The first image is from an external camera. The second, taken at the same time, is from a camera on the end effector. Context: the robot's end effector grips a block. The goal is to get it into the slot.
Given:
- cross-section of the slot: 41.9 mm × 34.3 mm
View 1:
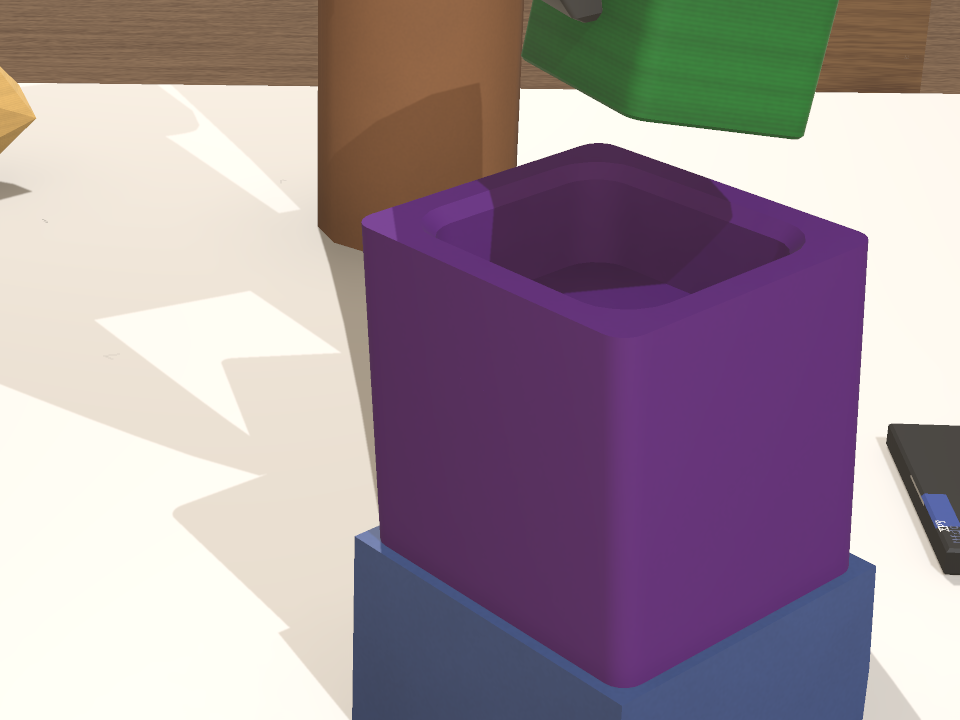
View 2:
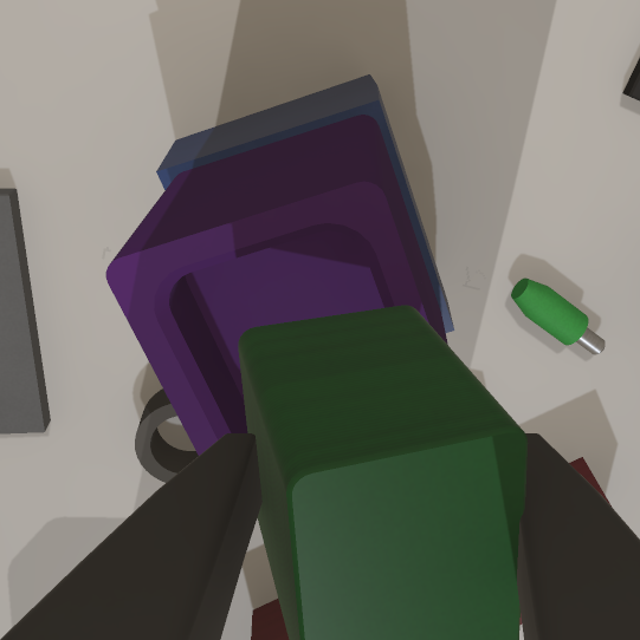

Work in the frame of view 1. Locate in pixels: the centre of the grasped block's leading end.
[657, 97]

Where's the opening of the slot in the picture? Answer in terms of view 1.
[609, 229]

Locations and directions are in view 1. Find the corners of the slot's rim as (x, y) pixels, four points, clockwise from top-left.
[417, 220], [597, 160], [809, 238], [625, 311]

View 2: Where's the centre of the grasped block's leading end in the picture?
[337, 417]

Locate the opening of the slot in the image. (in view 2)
[298, 363]

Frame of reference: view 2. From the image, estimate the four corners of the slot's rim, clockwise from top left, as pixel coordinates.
[153, 288], [352, 225], [428, 430], [251, 483]

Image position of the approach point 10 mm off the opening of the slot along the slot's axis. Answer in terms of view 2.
[294, 393]

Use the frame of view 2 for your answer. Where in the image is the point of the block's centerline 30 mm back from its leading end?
[395, 536]

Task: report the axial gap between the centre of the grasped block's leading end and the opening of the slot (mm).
17.8 mm

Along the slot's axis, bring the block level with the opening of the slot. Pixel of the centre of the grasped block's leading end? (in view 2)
[339, 362]

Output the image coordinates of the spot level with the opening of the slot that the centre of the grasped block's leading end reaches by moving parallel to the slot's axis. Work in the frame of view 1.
[656, 220]

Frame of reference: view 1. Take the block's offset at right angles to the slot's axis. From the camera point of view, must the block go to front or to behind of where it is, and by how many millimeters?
To front, 3.2 mm

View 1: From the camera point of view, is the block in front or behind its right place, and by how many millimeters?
Behind, 3.2 mm

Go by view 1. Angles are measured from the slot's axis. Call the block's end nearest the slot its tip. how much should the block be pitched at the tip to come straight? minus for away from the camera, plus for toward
-9.0°

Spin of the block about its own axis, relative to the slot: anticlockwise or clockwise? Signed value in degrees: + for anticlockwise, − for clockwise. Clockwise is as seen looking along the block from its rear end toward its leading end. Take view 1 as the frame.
-16.8

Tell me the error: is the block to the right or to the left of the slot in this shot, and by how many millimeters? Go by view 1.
To the right, 6.3 millimeters

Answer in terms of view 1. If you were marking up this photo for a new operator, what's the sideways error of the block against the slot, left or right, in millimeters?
Right, 6.3 mm

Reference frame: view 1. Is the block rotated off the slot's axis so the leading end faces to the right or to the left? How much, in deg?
left, 12.7 deg

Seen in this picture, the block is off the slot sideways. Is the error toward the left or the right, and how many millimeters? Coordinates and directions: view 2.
Toward the right, 7.0 mm

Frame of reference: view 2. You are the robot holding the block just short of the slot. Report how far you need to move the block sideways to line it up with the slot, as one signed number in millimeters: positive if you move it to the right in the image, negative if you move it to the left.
-7.0 mm
